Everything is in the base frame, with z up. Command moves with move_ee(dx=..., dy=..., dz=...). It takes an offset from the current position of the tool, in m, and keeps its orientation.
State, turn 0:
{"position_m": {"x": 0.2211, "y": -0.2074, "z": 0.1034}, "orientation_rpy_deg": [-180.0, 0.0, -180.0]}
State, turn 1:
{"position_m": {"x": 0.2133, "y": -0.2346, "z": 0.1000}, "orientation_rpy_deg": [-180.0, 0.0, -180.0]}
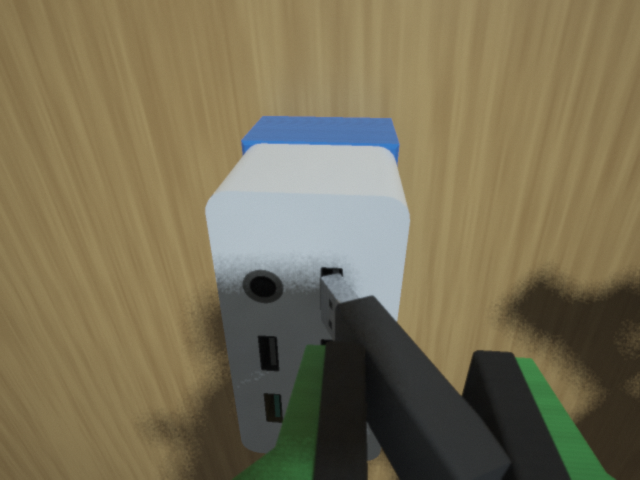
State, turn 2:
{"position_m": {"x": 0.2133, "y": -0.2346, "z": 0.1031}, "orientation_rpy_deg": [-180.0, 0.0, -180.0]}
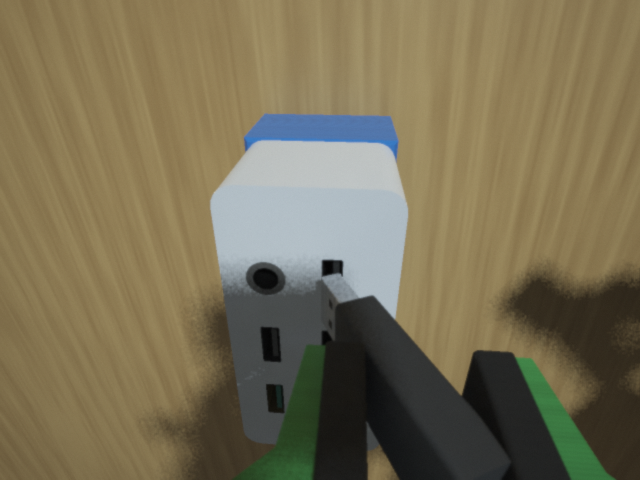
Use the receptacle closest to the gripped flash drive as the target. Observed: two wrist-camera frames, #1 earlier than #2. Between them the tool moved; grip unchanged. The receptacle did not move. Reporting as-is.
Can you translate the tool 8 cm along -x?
move_ee(dx=-0.0800, dy=0.0000, dz=0.0000)
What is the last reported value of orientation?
[-180.0, 0.0, -180.0]
